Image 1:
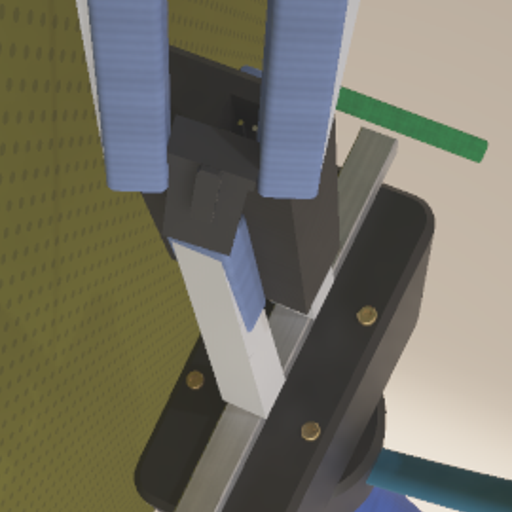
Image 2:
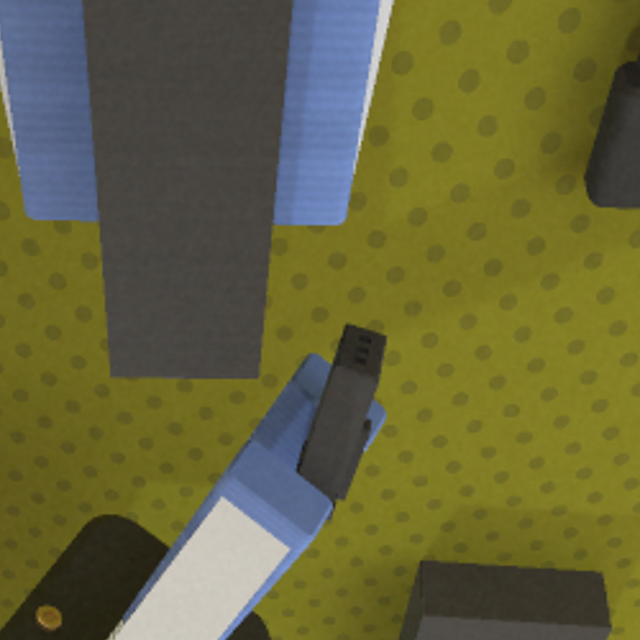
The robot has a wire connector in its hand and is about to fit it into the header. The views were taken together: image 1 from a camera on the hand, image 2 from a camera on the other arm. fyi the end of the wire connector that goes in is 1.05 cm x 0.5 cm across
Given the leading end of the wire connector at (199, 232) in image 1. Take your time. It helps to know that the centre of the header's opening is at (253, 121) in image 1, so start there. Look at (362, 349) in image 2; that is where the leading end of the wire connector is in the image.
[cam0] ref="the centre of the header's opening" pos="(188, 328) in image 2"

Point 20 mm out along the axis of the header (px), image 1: (233, 15)

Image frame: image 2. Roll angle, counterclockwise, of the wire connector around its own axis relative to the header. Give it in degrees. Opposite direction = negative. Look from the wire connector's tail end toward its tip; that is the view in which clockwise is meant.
13

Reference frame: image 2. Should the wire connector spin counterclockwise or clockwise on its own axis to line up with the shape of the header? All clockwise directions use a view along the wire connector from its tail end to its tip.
Clockwise

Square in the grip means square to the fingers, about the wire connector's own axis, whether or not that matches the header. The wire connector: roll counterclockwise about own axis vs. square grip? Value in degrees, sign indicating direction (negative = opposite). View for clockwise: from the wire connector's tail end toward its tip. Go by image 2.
-12
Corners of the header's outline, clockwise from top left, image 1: (230, 93), (293, 117), (278, 150), (214, 125)
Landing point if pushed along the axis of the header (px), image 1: (202, 238)
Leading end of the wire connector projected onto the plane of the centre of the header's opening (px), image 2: (365, 336)

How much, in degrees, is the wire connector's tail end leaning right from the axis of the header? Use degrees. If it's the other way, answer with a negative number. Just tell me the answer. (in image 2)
-10
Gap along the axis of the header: 1.8 mm
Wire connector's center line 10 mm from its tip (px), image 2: (334, 429)

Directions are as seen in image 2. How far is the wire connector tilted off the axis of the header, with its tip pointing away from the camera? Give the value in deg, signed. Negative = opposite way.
16

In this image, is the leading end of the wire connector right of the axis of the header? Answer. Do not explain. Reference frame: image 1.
No

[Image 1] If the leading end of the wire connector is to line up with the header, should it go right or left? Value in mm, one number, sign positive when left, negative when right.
-12.0
